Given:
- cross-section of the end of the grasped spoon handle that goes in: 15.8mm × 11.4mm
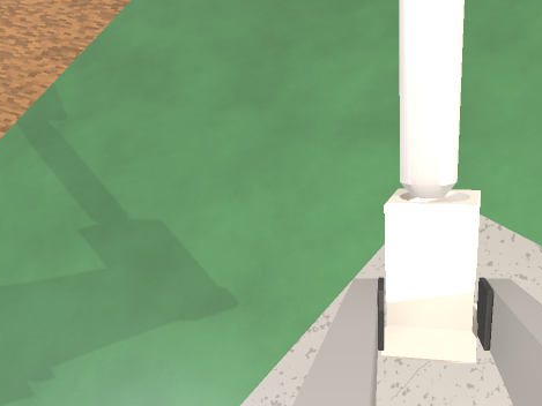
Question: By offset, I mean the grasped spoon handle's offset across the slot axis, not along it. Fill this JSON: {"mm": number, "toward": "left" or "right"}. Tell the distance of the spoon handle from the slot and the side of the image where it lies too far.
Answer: {"mm": 2, "toward": "left"}
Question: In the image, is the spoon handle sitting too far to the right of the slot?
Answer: No
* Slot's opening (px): (434, 196)
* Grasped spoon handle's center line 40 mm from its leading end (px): (430, 33)
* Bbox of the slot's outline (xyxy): [400, 190, 469, 202]
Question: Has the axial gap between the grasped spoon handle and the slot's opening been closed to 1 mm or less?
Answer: Yes
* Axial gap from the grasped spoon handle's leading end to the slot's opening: 0 mm
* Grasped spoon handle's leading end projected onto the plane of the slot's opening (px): (428, 196)
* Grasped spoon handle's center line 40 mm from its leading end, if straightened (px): (430, 33)
